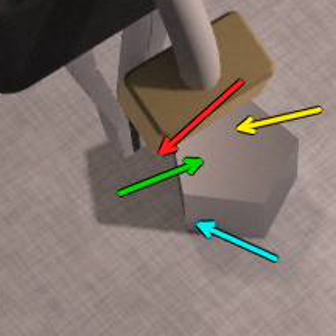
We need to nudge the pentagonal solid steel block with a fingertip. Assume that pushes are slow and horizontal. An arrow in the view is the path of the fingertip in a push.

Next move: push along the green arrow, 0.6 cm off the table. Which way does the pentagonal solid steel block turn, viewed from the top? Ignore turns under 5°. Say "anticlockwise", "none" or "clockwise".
clockwise
